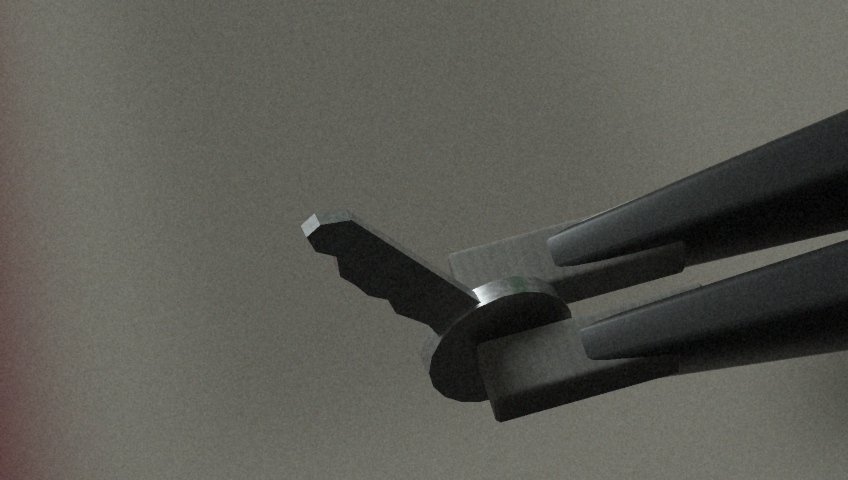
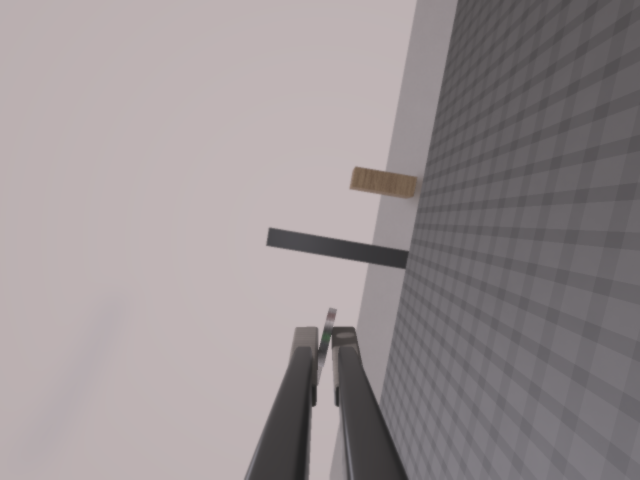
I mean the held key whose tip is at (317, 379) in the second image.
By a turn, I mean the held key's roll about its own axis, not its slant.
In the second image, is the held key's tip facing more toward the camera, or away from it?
Away
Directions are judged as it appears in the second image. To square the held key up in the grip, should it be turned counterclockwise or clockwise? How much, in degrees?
Counterclockwise, 13.3°
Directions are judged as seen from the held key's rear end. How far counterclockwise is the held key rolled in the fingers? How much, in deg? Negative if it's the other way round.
-13.3
